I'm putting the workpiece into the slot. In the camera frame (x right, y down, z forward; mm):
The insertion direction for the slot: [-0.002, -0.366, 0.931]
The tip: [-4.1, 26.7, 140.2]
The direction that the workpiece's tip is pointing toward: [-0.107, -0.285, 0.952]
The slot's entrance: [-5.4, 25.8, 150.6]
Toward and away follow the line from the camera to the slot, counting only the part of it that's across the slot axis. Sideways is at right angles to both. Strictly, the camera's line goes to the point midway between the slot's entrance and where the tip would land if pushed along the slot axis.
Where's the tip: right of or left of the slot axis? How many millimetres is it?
right, 1 mm

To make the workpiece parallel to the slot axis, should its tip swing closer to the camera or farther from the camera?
closer

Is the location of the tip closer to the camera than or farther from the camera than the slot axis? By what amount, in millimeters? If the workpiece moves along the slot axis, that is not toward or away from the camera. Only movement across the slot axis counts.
closer, 3 mm

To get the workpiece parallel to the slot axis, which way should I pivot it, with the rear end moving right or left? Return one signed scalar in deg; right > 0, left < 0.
-5.7
